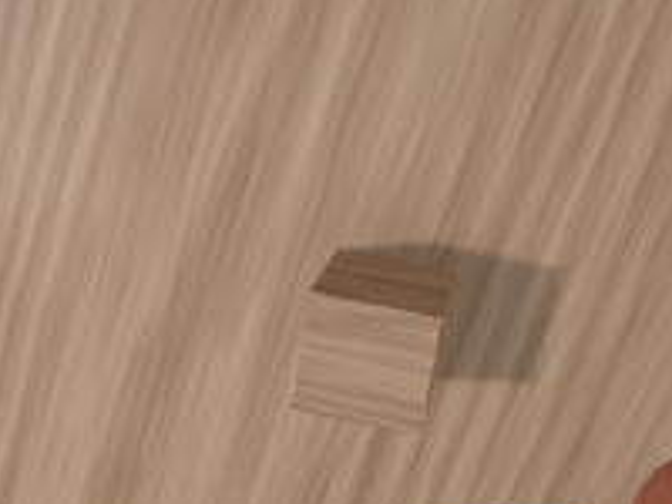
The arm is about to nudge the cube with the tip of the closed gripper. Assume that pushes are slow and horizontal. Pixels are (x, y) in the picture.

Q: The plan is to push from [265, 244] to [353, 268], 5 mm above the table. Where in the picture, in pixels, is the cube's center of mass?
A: [377, 338]

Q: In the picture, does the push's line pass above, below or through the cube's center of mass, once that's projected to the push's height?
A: Above it

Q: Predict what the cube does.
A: It slides, and turns clockwise by about 35° (seen from above).
